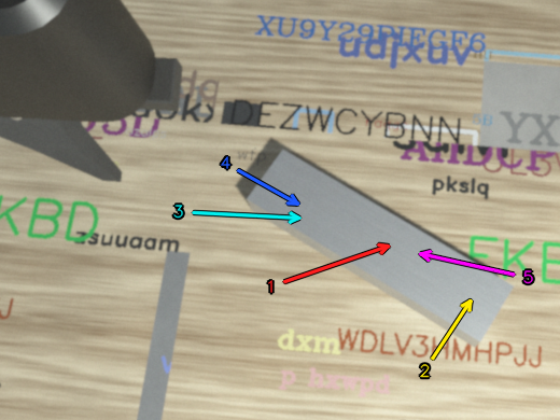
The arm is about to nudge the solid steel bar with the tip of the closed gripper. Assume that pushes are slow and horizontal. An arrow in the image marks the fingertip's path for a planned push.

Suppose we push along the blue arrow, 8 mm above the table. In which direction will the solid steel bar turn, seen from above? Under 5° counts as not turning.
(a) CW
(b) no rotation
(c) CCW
b
